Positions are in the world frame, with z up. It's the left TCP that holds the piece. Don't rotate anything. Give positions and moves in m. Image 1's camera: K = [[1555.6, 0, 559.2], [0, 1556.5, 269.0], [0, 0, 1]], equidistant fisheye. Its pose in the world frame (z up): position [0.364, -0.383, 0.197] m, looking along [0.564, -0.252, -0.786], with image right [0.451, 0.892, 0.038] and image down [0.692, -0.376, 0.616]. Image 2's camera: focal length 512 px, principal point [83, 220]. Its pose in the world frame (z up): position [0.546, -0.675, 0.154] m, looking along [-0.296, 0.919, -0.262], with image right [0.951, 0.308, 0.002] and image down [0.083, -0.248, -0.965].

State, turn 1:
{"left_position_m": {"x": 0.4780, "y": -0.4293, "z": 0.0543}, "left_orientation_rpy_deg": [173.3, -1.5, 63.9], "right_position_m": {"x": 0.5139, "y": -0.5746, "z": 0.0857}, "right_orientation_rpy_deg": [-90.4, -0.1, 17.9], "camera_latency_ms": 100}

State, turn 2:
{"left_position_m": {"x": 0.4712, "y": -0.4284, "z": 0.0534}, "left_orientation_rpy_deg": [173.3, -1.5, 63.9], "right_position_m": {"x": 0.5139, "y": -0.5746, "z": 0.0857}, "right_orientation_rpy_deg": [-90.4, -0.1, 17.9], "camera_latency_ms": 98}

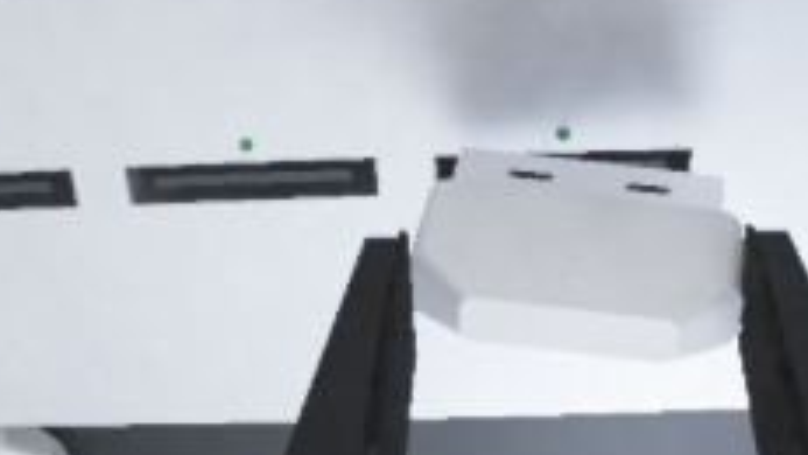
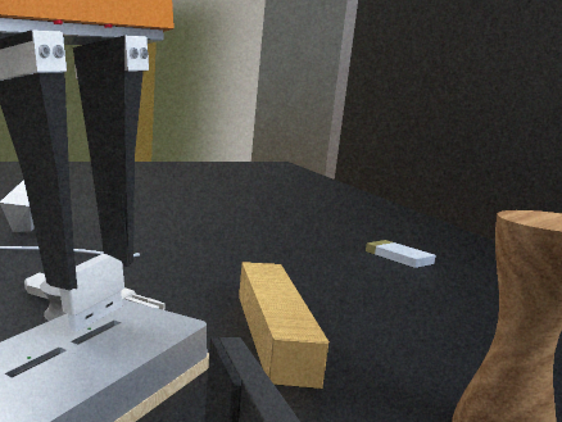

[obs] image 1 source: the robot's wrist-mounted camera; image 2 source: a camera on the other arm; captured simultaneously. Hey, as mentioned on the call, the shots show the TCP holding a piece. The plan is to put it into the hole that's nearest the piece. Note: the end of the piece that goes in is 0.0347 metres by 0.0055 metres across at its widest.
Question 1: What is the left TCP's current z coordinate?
0.0534
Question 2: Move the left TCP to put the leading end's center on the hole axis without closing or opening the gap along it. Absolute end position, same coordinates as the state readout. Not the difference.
{"x": 0.4720, "y": -0.4325, "z": 0.0536}
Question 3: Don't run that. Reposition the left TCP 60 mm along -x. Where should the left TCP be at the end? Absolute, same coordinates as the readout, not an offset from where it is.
{"x": 0.4112, "y": -0.4284, "z": 0.0534}
